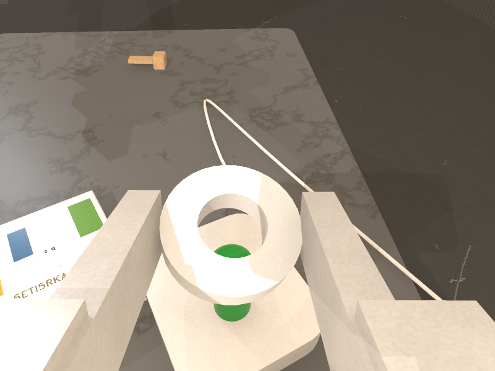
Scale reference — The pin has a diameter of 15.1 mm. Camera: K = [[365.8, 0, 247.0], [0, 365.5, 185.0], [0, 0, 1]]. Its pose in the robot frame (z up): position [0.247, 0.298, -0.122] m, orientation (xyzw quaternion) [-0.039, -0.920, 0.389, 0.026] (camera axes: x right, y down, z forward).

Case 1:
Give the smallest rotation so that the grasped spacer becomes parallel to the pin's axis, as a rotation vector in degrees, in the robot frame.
[15, 7, 0]
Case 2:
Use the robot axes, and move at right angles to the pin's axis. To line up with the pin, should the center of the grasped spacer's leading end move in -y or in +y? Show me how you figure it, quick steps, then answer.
Move right ≈ 0.4 mm, along [-1.00, 0.04, 0.00]
Move away from the camera ≈ 1.7 mm, along [-0.04, -1.00, 0.00]
y: 0.4 × 0.04 + 1.7 × -1.0 = -1.7 mm
Answer: -y
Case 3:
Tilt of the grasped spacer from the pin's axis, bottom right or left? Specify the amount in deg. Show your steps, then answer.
Bottom at (229, 237)
10 mm back along its center line: (233, 223)
If it were straight, that would be at (228, 216)
The difference has a component of 4.3 px right
At about 3.39 px/mm, that's 4.3 / 3.39 = 1.3 mm
Its back end leans asin(1.3 / 10) = 7° that way, so its bottom points left
Answer: 7° left
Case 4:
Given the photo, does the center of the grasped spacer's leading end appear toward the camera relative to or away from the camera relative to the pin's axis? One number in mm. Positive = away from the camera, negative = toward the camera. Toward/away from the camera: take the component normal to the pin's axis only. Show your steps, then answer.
Bottom at (229, 237), pin at (231, 258)
Gap along the axis ≈ 14.0 mm
Pushed straight on, it lands at (230, 262)
Its miss has a component of 4.2 px toward the camera
Scale that way ≈ 2.44 px/mm
Offset = 4.2 / 2.44 = 1.7 mm
Answer: -1.7
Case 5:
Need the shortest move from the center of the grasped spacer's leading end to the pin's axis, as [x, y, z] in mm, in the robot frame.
[-0.5, -1.7, 0.0]
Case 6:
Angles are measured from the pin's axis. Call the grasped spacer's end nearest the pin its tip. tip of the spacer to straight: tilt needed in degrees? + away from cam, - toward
-14°
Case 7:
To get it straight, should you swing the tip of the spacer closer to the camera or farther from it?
closer
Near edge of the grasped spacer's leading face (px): (228, 305)
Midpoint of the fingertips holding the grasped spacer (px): (231, 218)
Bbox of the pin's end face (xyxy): [215, 245, 247, 271]
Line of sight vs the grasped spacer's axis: 25°
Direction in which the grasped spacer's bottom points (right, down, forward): [-0.16, 0.52, 0.84]
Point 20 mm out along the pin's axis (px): (230, 220)
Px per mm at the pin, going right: 2.9
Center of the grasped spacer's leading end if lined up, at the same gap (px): (230, 232)
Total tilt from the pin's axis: 16°
